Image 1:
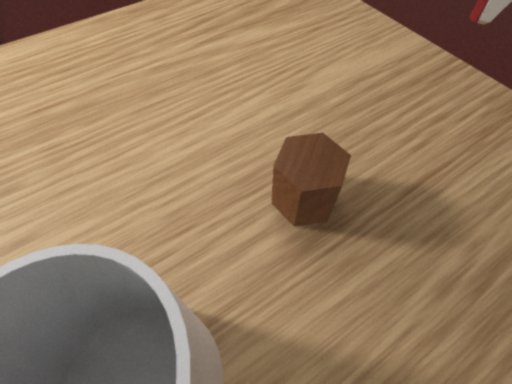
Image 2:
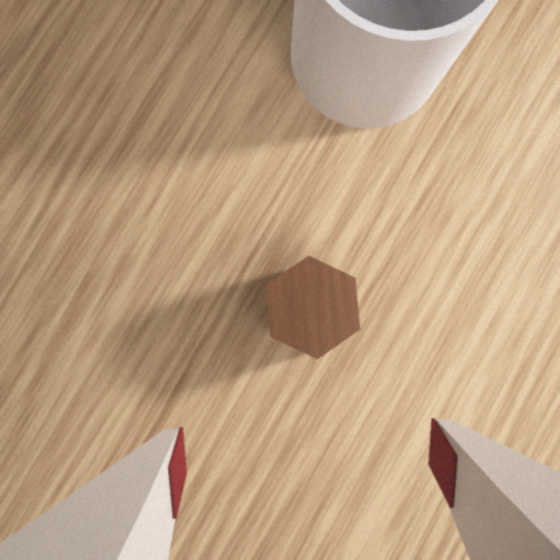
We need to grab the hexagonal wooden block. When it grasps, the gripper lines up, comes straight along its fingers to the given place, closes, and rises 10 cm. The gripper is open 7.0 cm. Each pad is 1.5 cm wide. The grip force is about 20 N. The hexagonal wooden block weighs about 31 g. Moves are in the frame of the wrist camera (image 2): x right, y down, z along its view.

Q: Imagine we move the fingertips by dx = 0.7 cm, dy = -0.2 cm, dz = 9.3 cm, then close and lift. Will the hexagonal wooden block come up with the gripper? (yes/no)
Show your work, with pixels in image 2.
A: Open fingertips: [236, 379] and [384, 374]
Their height above the table: 1.3 cm
Way in: clear.
Between the pads: nothing. They close 0.3 cm to the side of it.
Answer: no

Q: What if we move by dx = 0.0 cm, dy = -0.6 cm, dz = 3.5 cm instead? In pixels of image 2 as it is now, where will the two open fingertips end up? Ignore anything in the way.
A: [204, 400] and [400, 393]

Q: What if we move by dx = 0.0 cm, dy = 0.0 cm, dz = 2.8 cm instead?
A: [200, 422] and [405, 415]

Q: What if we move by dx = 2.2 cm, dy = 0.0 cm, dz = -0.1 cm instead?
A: [264, 451] and [508, 442]

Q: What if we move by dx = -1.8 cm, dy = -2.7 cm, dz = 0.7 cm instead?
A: [129, 352] and [362, 345]

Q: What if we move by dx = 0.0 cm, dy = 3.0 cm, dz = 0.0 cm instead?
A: [185, 557] and [429, 547]

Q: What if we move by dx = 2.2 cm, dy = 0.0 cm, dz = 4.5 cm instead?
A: [266, 409] and [452, 403]
